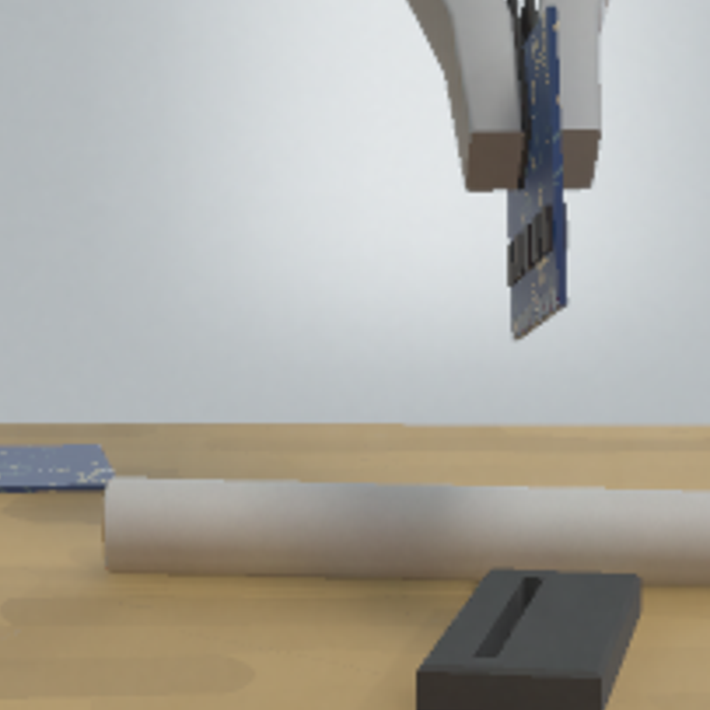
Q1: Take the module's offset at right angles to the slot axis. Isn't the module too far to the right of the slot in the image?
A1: Yes

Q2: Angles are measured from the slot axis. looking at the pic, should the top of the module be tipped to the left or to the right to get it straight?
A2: right

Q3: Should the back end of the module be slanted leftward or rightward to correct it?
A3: It should be slanted rightward.

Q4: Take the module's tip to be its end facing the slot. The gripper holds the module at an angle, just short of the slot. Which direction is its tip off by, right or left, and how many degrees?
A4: Right, 3 degrees

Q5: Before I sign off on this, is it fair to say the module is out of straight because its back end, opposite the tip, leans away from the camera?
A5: Yes

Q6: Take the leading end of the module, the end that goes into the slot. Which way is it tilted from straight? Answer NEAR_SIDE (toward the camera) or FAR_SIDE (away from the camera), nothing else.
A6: NEAR_SIDE

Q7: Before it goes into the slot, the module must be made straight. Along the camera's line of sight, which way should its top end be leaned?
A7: Toward the camera

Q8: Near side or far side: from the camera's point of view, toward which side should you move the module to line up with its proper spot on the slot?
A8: Near side

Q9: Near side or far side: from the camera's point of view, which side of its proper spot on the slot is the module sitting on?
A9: Far side
